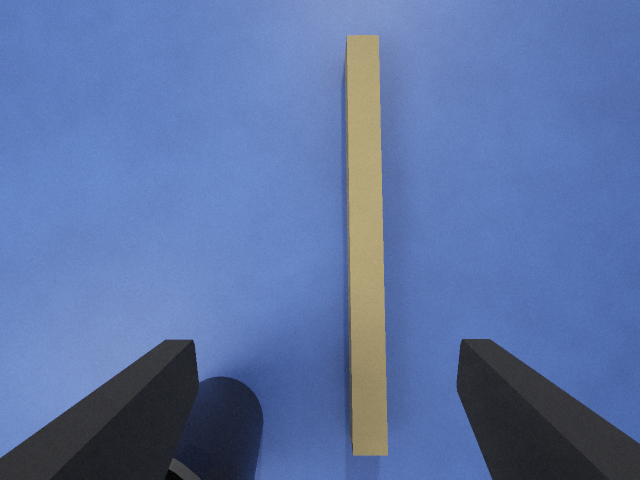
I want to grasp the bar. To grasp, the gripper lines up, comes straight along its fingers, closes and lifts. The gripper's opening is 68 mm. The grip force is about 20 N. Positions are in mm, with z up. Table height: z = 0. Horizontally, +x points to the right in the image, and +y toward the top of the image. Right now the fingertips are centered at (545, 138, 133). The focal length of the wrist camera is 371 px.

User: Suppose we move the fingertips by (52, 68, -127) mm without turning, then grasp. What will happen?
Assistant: A finger hits the bar on the way in.

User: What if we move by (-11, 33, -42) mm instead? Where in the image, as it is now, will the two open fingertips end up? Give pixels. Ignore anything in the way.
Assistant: (208, 248) and (387, 247)

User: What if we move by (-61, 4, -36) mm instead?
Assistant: (64, 326) and (250, 326)
